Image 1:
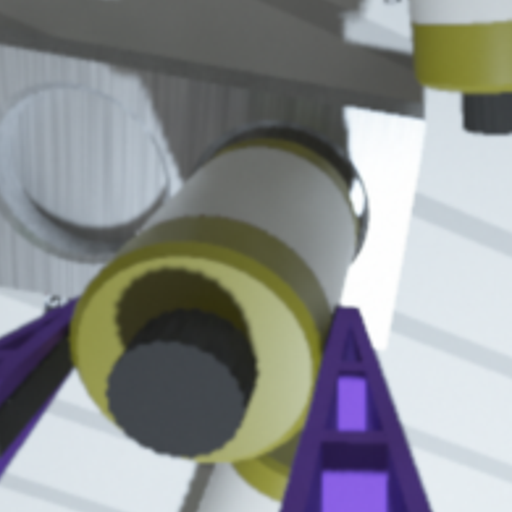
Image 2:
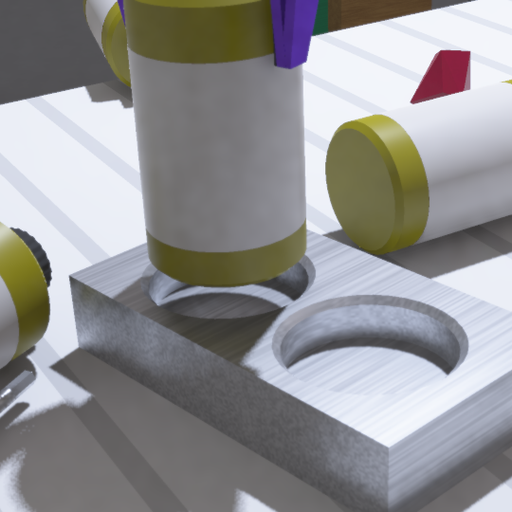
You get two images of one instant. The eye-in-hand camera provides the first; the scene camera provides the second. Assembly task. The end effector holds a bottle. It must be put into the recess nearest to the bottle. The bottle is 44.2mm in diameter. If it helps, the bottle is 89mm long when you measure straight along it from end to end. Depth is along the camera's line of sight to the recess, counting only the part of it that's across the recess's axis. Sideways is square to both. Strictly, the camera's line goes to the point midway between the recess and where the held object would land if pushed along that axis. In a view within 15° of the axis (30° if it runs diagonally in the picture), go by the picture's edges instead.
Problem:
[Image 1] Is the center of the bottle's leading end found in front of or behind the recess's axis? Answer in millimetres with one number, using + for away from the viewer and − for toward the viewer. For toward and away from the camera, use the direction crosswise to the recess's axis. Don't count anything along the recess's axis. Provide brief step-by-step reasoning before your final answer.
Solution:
Image 1: leading end at (273, 221), recess at (279, 212)
Image 2: leading end at (227, 253), recess at (227, 275)
Let g be the gap along the axis, d the offset away from image 1's camera, and s the offset to the right in image 1
s ≈ -0.1 mm
In image 1 it looks 2.7 mm out along the axis: 0.36 g + 0.93 d = 2.7
In image 2 it looks 6.0 mm out along the axis: 0.89 g + 0.16 d + 0.43 s = 6.0
Solving: g = 6.7 mm, d = 0.3 mm
=> 0.3
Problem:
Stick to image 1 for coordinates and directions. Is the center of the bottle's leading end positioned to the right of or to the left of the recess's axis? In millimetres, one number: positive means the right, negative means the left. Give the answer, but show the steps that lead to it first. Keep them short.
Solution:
Leading end at (273, 221), recess at (279, 212)
Gap along the axis ≈ 6.8 mm
Pushed straight in, it lands at (278, 213)
Its miss has a component of 0.5 px to the left
Scale that way ≈ 3.83 px/mm
Offset = 0.5 / 3.83 = 0.1 mm
=> -0.1
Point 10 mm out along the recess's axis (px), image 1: (272, 224)
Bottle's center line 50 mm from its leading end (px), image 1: (230, 301)
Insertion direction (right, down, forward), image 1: [0.01, -0.44, 0.90]
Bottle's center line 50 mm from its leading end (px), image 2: (217, 79)
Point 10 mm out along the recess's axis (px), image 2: (225, 243)
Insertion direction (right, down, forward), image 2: [0.06, 0.86, 0.51]
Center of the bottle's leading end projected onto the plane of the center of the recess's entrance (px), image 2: (229, 275)
